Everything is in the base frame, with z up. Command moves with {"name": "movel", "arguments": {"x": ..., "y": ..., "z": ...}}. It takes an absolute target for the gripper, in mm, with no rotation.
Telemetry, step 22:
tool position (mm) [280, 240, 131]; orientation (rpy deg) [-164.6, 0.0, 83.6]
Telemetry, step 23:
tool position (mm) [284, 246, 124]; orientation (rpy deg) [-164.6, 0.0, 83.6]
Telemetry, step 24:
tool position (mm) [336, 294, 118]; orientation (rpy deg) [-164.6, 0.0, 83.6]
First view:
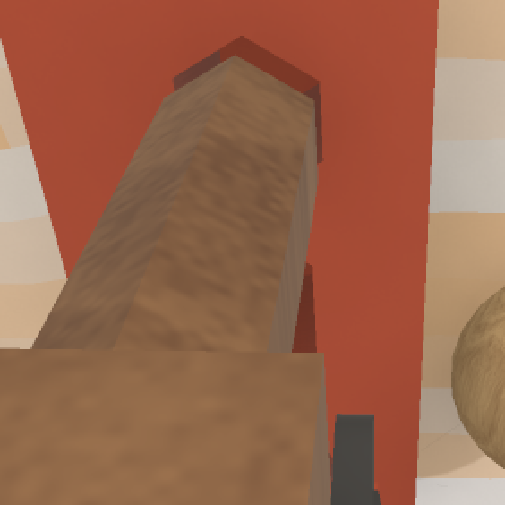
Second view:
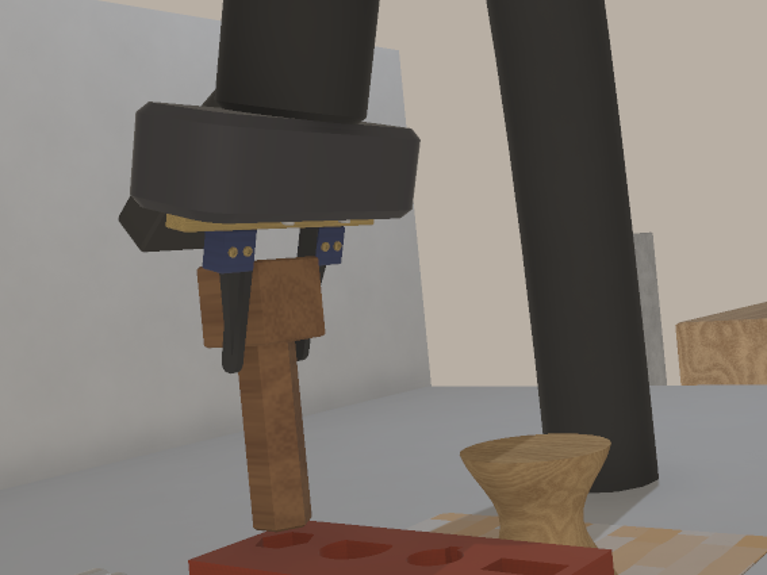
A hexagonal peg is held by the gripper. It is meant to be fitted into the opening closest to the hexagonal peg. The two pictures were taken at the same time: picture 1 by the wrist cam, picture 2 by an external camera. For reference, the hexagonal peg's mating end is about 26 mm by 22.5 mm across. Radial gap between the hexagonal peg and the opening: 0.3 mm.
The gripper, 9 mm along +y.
{"name": "movel", "arguments": {"x": 336, "y": 303, "z": 118}}
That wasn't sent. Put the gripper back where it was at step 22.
{"name": "movel", "arguments": {"x": 280, "y": 240, "z": 131}}
